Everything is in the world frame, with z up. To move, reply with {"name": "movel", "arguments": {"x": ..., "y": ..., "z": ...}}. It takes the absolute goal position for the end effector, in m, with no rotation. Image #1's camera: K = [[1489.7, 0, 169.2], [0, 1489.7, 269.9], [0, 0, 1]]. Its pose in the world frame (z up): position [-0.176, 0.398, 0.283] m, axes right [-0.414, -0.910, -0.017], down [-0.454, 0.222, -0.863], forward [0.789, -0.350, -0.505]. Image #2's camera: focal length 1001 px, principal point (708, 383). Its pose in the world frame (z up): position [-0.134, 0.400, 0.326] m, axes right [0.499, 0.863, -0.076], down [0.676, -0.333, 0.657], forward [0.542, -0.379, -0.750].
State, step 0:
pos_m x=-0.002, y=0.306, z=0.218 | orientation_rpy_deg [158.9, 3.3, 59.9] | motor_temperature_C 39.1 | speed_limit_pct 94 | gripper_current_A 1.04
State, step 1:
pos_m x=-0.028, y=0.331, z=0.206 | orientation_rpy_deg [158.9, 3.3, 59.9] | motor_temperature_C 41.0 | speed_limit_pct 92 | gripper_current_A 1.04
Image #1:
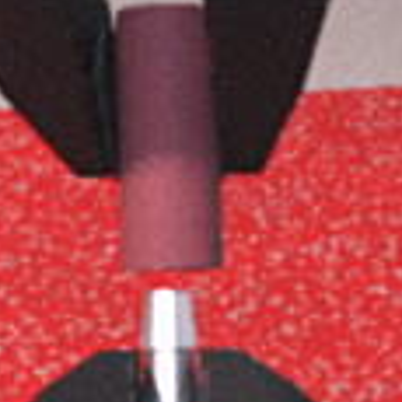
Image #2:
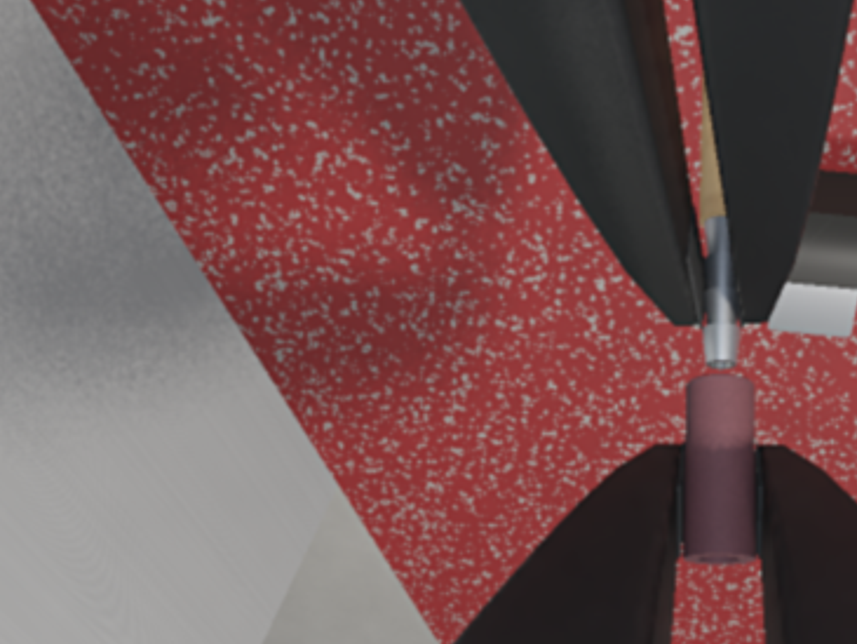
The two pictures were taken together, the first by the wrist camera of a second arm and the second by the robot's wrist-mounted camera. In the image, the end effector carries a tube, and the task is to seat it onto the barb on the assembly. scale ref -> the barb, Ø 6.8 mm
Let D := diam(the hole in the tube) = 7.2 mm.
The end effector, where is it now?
x=-0.028, y=0.331, z=0.206
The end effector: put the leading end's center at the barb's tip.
{"name": "movel", "arguments": {"x": -0.032, "y": 0.333, "z": 0.206}}
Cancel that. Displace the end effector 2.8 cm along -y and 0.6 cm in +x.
{"name": "movel", "arguments": {"x": -0.022, "y": 0.303, "z": 0.206}}
